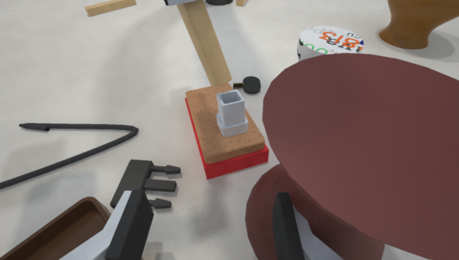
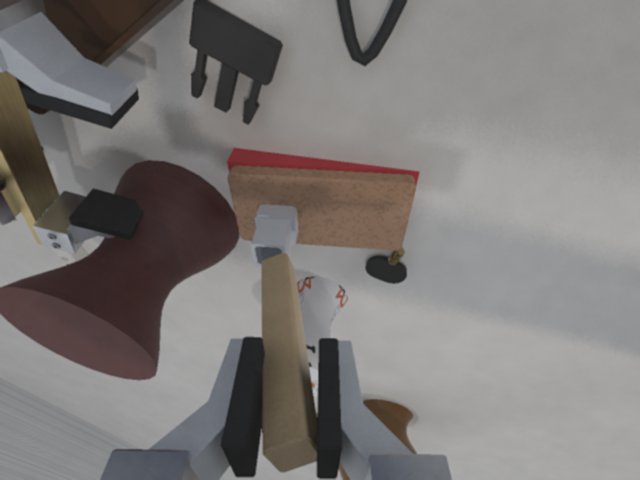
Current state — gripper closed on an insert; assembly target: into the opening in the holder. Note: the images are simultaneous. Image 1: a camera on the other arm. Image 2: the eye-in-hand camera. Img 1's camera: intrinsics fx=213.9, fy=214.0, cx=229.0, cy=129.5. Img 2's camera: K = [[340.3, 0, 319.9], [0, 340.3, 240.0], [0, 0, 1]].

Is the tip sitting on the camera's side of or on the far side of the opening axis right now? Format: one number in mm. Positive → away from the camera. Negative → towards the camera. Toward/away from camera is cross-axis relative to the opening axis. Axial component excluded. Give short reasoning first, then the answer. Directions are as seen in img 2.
Img 2: tip at (278, 266), opening at (269, 256)
Img 1: tip at (221, 82), opening at (230, 97)
Let g be the gap along the axis, d the offset away from img 2's camera, and s the offset to the right in img 2
s ≈ 5.2 mm
In img 2 it looks 3.2 mm out along the axis: 0.75 g + 0.66 d - 0.01 s = 3.2
In img 1 it looks -5.2 mm across the axis (right is positive): 1.0 d - 0.01 s = -5.2
Solving: g = 8.9 mm, d = -5.1 mm
=> -5.1
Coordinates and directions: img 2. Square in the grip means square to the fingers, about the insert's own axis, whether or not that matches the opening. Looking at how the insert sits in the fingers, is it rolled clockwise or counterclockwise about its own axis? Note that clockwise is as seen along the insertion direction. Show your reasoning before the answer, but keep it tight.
Across its tip, its midline runs from (266, 270) to (290, 262)
Square in the fingers, that would run from (265, 267) to (290, 265)
So it's rolled about 20° counterclockwise
=> Counterclockwise
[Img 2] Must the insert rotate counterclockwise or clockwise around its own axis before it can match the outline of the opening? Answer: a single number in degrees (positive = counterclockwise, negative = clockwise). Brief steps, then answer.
Across its tip, its midline runs from (266, 270) to (290, 262)
Matched to the opening, that would run from (265, 267) to (290, 265)
So it's rolled about 19° counterclockwise
=> -19
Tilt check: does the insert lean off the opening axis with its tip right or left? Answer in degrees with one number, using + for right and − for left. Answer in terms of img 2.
-10
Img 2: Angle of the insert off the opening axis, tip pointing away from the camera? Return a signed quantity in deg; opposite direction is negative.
16
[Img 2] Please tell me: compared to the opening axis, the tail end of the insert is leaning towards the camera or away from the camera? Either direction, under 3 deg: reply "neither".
Towards
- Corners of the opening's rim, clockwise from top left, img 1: (219, 94), (236, 90), (242, 99), (224, 104)
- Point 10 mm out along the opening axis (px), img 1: (229, 84)
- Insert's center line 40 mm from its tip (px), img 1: (196, 20)
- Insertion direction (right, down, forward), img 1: [0.06, 0.75, 0.66]
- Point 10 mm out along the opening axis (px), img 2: (264, 272)
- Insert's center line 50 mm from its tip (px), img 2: (285, 355)
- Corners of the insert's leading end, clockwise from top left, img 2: (261, 261), (285, 252), (294, 271), (271, 279)
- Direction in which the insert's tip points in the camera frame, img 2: [-0.15, -0.51, 0.85]
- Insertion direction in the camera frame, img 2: [0.09, -0.70, 0.71]
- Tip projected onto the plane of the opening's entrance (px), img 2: (281, 252)
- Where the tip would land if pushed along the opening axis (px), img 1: (222, 93)
